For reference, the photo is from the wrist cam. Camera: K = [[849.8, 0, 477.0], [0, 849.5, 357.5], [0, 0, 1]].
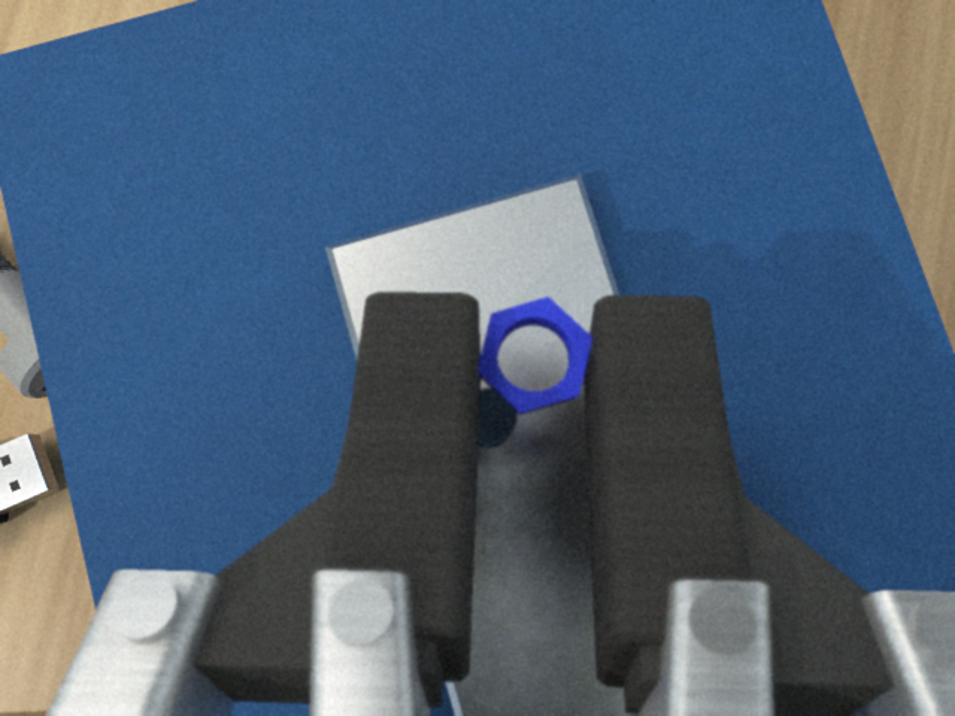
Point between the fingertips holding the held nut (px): (534, 337)
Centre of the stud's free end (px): (488, 416)
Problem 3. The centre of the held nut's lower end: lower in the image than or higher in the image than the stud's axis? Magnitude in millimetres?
5.1 mm higher
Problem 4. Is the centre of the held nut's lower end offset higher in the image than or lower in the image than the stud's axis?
Higher
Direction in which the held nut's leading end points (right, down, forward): [0.03, 0.12, 0.99]
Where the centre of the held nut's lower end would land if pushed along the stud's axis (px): (530, 366)
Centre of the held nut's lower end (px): (532, 360)
